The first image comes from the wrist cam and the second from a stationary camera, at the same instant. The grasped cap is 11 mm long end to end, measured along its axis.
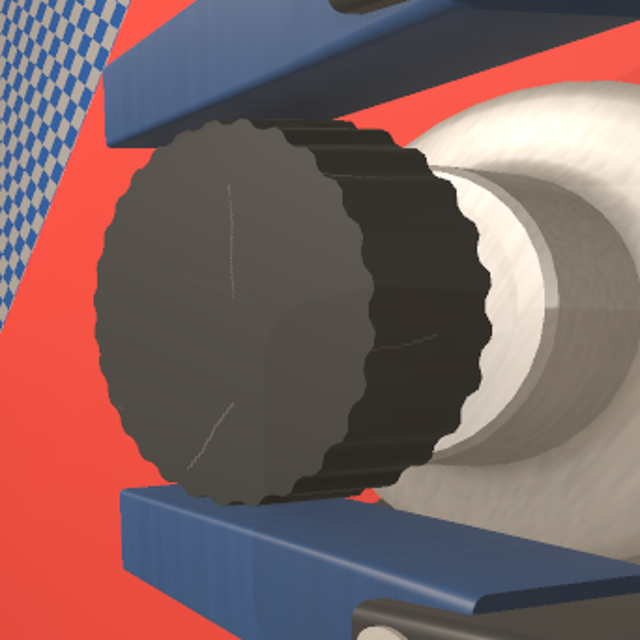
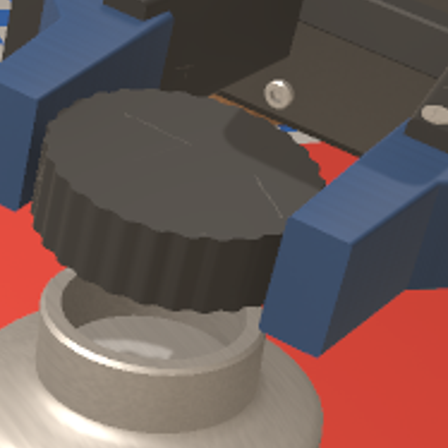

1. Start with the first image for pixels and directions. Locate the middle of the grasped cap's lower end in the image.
[296, 310]

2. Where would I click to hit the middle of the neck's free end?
[385, 314]

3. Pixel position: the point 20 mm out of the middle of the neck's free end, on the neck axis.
[224, 302]

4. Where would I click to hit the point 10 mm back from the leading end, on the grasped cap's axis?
[213, 313]

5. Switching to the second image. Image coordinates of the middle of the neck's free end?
[154, 307]

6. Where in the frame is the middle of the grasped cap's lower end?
[168, 231]

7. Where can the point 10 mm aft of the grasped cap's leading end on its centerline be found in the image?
[183, 169]

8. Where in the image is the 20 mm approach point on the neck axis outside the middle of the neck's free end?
[169, 182]

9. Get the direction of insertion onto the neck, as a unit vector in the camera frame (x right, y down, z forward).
[-0.08, 0.84, 0.54]

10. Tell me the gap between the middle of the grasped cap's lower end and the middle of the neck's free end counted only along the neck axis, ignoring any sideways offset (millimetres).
12.1

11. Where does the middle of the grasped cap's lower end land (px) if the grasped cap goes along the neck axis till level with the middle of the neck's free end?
[159, 305]

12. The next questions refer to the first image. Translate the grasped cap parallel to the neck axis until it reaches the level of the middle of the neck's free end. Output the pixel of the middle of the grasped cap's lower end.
[393, 317]

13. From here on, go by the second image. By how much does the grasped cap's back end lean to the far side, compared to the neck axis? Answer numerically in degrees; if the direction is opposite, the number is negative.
-2

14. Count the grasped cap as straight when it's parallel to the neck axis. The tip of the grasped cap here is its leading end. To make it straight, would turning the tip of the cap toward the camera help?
Yes

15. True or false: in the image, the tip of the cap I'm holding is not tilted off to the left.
False

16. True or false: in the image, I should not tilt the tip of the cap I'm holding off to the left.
True

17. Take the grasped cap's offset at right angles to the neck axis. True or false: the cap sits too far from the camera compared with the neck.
True

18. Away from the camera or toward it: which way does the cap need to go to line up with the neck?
toward
